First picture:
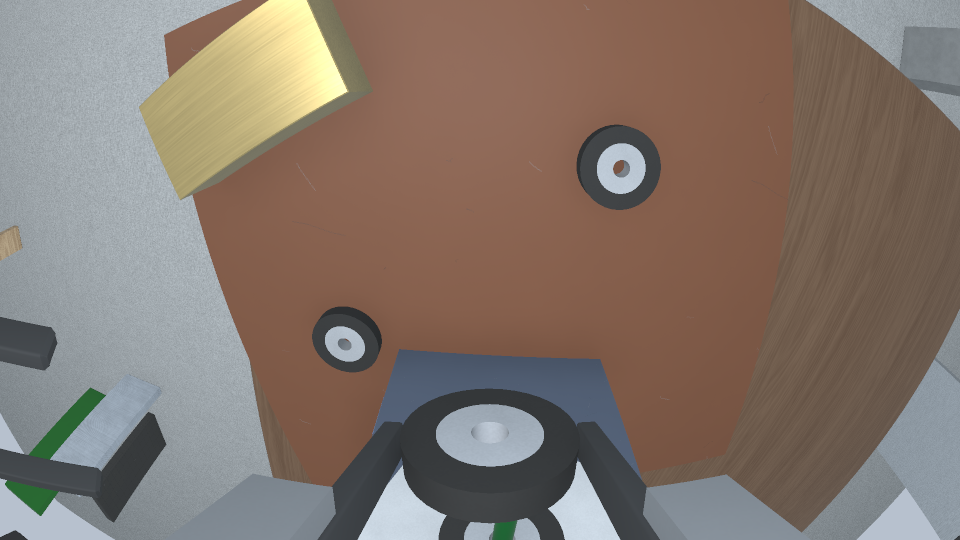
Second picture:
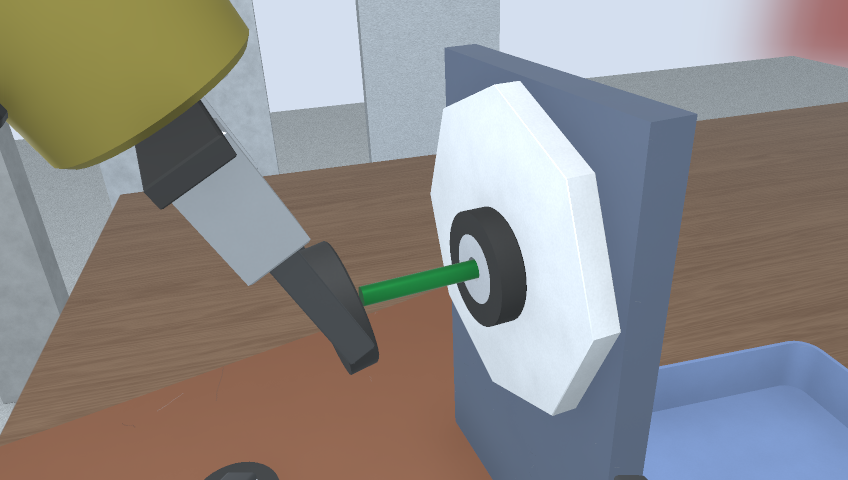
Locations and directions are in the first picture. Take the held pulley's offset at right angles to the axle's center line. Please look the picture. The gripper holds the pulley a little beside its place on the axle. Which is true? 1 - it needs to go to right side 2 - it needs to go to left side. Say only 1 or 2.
1
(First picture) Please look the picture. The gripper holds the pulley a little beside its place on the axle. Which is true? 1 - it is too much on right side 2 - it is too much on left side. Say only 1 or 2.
2
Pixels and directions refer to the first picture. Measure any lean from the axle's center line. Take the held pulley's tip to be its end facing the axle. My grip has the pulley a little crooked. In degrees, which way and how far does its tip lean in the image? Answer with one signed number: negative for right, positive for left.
-4°
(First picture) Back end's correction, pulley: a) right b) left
a
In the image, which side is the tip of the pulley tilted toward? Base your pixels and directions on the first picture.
Right
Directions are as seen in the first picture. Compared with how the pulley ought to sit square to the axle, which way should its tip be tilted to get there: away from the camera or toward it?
Away from the camera
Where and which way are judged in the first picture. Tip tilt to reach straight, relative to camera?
10° away from the camera.
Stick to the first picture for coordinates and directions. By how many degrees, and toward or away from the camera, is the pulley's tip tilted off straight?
10 degrees, toward the camera.
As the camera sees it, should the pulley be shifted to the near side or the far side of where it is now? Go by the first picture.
the far side
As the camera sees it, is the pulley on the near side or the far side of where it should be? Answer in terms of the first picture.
the near side
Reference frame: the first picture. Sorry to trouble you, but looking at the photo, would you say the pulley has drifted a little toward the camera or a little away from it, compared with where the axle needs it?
toward
